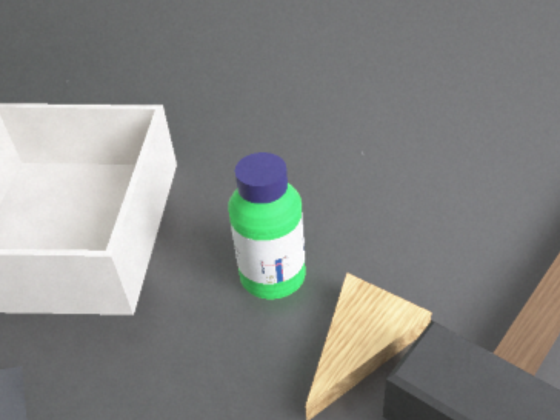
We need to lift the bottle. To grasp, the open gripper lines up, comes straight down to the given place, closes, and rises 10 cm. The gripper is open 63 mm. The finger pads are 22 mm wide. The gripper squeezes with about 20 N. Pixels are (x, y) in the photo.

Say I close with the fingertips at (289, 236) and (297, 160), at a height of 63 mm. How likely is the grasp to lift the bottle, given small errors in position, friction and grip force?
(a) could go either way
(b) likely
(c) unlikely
a
